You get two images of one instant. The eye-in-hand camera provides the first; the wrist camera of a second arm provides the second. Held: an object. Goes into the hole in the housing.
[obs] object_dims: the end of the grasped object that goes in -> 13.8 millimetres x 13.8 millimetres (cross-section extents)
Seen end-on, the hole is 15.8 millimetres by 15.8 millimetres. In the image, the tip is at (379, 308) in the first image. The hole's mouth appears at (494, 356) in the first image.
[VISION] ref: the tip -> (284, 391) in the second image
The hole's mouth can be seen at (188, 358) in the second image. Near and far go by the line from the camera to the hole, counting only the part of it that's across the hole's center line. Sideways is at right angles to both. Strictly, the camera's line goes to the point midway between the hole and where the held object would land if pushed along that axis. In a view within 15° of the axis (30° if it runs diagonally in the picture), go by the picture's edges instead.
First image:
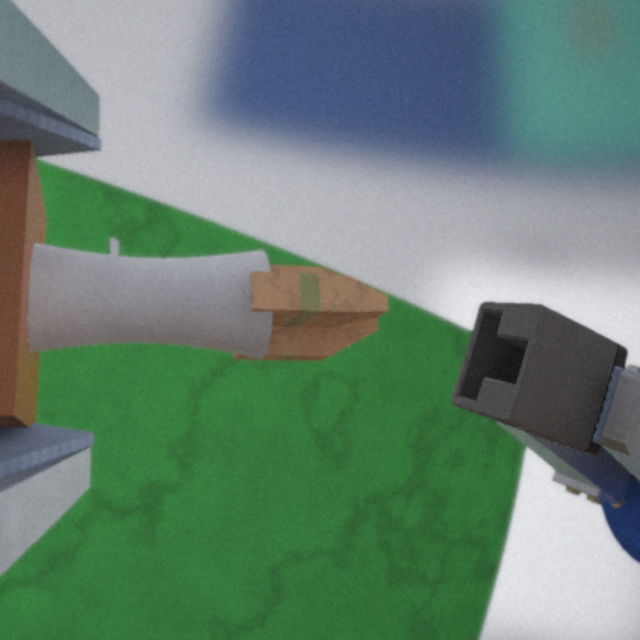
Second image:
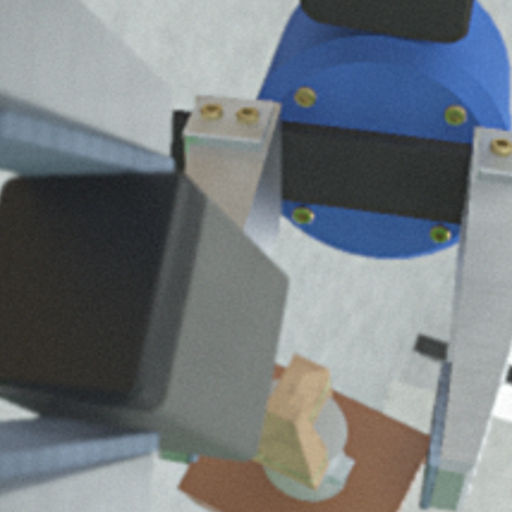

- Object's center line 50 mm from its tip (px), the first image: (46, 297)
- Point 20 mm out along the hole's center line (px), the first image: (402, 319)
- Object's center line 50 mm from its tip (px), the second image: (304, 461)
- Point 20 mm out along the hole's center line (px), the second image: (261, 407)
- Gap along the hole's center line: 26.2 mm
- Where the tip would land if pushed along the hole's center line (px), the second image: (194, 325)
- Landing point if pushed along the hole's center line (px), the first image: (505, 359)
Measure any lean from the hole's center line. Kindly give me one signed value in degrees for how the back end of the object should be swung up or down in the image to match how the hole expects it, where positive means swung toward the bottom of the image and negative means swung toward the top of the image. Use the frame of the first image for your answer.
-17°
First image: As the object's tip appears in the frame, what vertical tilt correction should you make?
Tip tilted down
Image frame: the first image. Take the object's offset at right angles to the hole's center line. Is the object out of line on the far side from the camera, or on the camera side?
On the camera side, 3.5 mm.
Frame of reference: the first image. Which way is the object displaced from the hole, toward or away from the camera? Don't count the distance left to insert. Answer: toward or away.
toward
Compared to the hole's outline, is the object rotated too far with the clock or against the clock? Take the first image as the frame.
against
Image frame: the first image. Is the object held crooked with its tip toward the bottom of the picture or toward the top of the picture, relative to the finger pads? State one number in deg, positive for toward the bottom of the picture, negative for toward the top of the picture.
0
